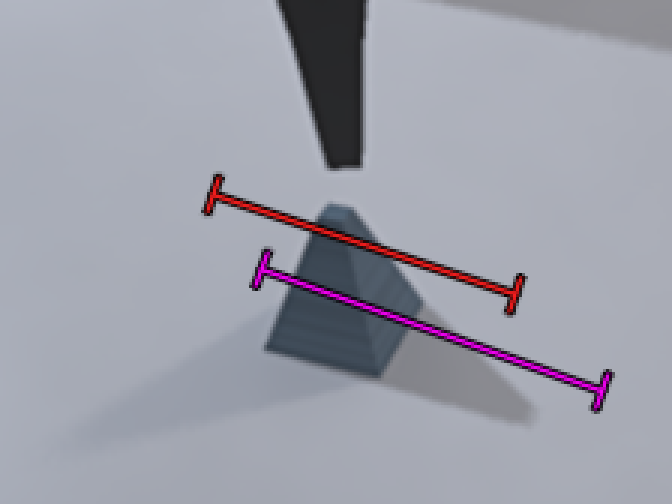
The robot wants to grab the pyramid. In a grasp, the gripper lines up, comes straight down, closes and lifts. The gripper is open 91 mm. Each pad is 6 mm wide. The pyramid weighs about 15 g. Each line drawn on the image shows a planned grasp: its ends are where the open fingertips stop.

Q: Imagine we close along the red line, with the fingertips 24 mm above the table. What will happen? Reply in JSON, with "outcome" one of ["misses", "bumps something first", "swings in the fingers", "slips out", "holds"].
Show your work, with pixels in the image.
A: Open fingertips: (213, 194) and (515, 294)
Way in: clear.
The fingers overlap it by 12 mm from their tips.
Width at the pads: 15 mm
Once gripped, the pads press on it about 20° from head-on.
Weight: about 15 g
Center of mass: (343, 293), 5 mm horizontally from the middle of where it's gripped
The pads can hold that.
Answer: {"outcome": "holds"}
